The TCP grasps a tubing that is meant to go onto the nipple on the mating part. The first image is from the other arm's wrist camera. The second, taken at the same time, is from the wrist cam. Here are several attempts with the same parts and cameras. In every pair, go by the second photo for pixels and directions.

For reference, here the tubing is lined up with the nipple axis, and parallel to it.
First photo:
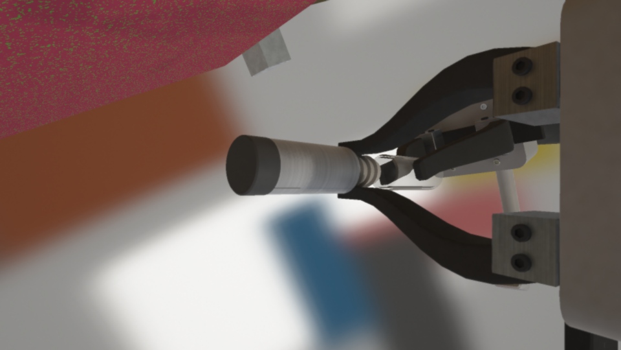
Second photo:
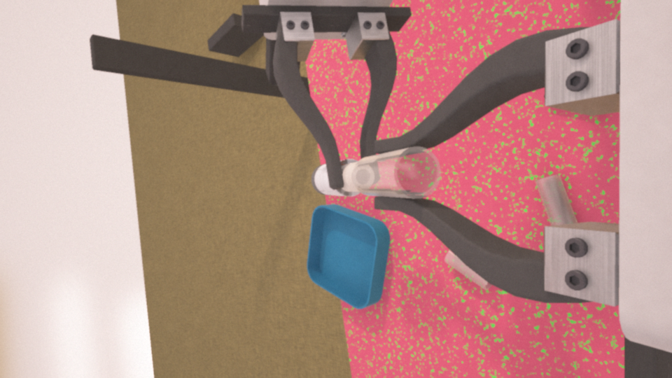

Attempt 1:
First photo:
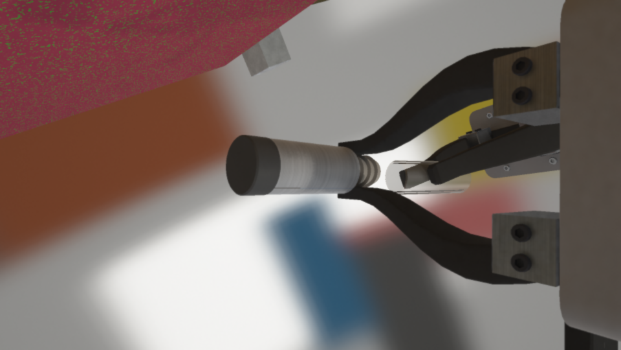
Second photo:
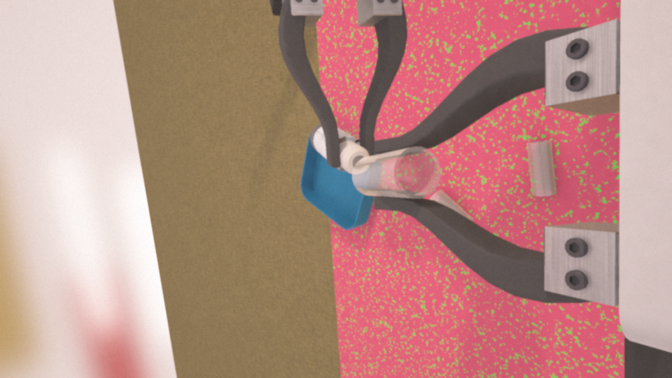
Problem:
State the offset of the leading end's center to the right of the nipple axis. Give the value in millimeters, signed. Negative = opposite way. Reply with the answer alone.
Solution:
-2.6
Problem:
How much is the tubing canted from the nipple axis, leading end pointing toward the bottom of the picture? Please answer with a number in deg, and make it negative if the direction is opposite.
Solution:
17.4
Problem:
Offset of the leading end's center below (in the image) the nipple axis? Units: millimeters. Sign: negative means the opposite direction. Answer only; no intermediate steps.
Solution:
0.9
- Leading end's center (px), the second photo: (370, 176)
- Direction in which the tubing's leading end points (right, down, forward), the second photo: [-0.28, -0.01, 0.96]
